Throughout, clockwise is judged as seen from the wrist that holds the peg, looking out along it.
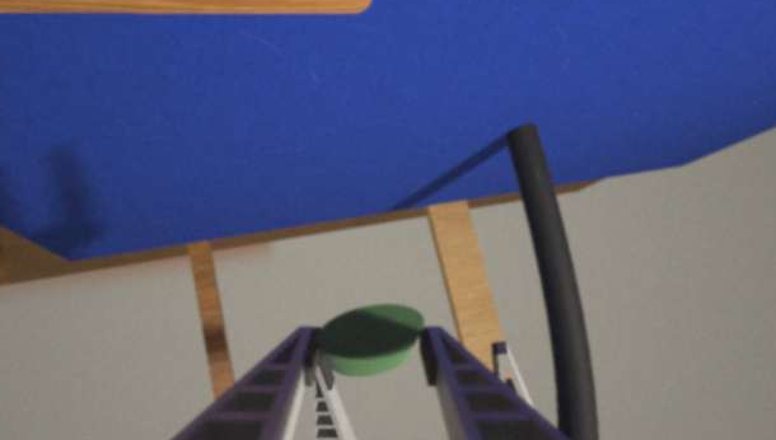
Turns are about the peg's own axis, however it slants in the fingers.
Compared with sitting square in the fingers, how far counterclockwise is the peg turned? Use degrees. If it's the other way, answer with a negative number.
12
